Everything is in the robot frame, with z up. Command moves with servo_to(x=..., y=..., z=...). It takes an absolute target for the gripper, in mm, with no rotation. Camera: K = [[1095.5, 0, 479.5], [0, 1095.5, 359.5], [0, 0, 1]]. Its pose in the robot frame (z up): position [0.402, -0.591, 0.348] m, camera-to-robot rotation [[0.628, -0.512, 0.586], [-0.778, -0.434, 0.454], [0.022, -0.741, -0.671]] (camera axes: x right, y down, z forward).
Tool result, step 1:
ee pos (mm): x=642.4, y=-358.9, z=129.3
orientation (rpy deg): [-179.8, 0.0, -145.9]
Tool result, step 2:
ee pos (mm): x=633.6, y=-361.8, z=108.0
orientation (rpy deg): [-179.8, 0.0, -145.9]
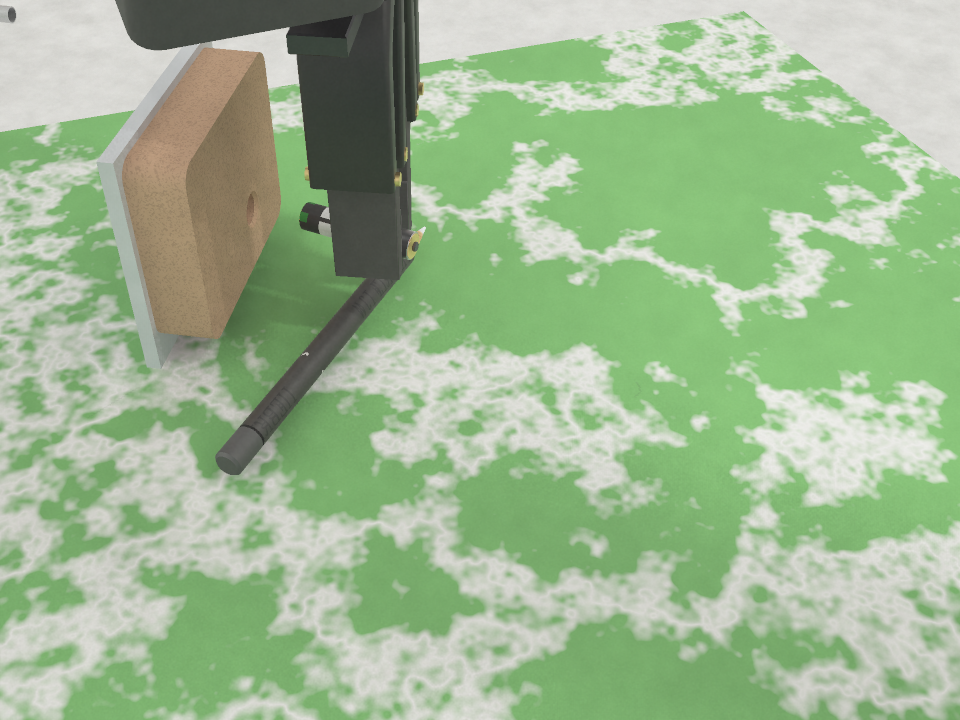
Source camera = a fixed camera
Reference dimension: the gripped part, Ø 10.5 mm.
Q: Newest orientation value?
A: [-179.8, 0.0, -145.9]

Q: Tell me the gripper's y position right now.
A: -361.8
